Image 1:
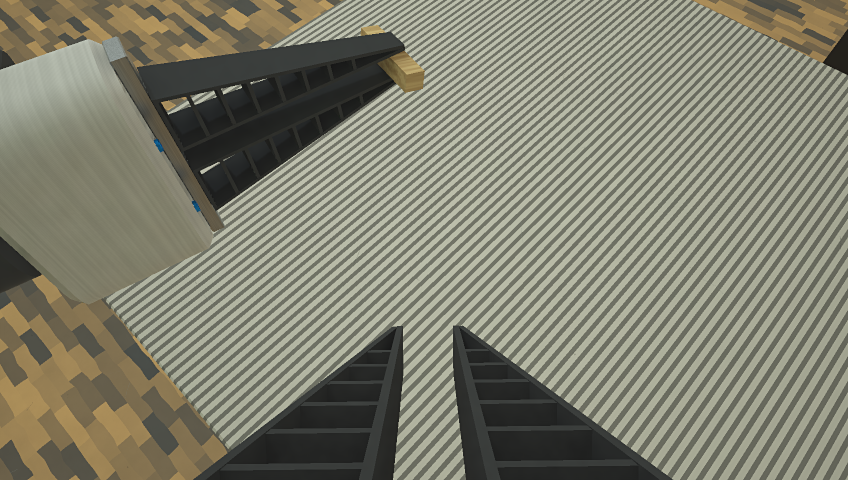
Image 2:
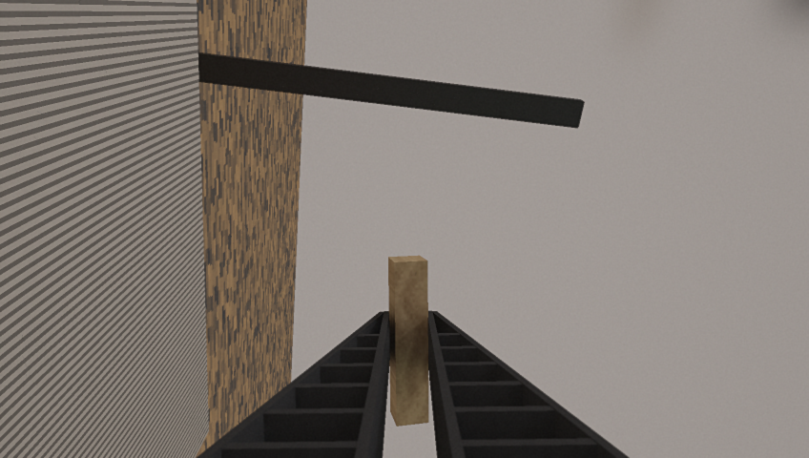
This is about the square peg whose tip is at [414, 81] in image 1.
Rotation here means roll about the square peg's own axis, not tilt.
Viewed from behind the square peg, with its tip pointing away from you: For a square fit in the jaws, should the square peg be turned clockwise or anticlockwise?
clockwise
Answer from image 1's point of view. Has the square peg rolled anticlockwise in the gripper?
no
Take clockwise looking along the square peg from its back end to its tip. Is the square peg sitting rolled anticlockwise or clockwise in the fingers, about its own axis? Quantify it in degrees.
anticlockwise, 12.5 degrees
